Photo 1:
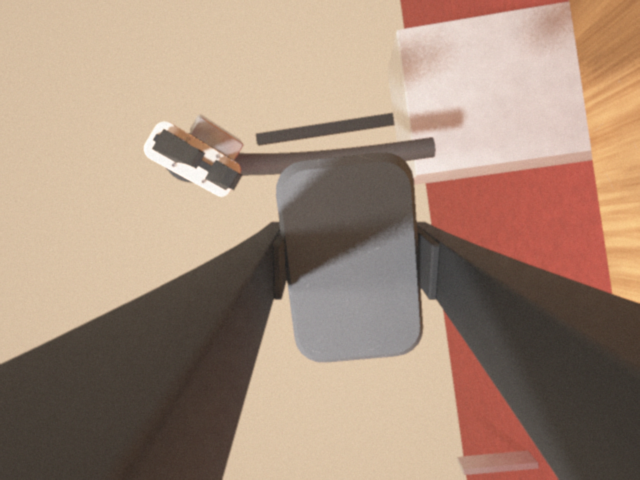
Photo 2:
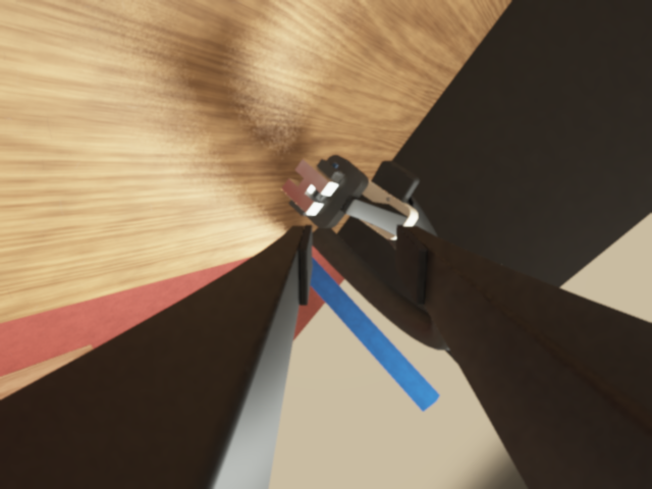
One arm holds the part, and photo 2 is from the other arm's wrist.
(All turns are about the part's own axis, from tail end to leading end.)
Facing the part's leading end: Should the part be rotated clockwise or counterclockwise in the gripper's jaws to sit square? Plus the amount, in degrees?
Counterclockwise, 6°
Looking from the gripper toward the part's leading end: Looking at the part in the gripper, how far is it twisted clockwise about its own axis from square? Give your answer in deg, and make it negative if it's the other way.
-6
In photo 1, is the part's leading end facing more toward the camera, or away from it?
Away
